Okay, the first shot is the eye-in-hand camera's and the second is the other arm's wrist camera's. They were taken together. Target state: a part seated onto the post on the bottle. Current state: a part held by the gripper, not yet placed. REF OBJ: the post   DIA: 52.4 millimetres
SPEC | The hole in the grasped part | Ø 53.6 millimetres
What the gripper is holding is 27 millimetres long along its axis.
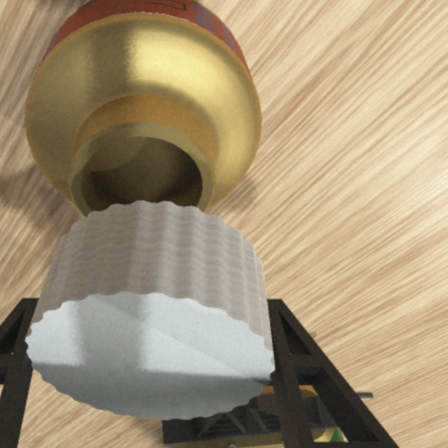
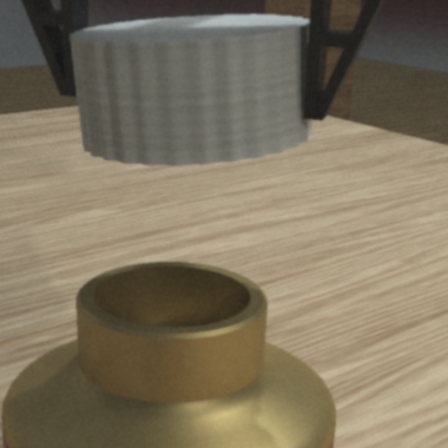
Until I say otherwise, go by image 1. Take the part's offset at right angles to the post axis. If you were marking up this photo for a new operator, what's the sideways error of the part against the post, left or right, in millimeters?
Right, 5.3 mm
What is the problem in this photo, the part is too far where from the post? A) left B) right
B
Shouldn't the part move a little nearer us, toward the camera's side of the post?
No
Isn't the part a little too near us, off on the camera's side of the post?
Yes
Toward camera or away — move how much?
2.3 mm away from the camera.
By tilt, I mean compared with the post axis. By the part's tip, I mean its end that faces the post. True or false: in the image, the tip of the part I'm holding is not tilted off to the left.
True
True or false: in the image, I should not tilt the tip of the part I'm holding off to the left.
False
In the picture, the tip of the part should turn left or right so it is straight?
left
